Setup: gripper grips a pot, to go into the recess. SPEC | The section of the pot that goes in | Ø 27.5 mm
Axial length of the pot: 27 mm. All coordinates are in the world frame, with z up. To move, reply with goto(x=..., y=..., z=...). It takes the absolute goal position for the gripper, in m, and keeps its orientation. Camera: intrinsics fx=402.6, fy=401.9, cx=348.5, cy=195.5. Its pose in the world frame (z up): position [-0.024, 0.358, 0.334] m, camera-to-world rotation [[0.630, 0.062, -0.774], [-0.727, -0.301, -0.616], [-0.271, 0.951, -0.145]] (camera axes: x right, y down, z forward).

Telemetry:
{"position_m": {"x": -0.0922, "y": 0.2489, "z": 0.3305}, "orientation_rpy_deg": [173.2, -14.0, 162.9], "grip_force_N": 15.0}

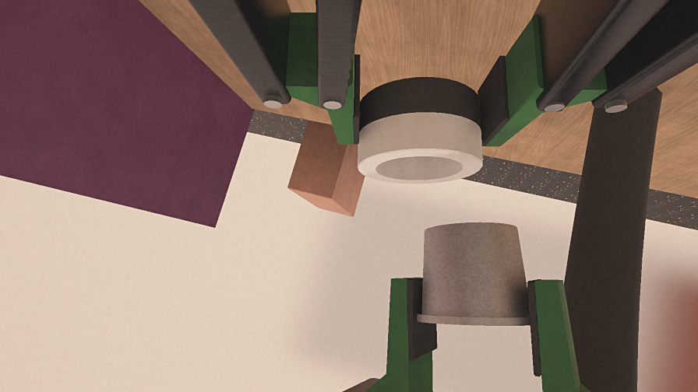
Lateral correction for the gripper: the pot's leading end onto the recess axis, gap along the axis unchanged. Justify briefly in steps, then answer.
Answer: Now at {"x": -0.0922, "y": 0.2489, "z": 0.3305}
Move by {"x": -0.0162, "y": 0.0033, "z": 0.0040}
x: -0.0922 - 0.0162 = -0.1084
y: 0.2489 + 0.0033 = 0.2522
z: 0.3305 + 0.0040 = 0.3345
Answer: goto(x=-0.1084, y=0.2522, z=0.3345)
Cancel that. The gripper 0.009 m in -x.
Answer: goto(x=-0.1012, y=0.2489, z=0.3305)
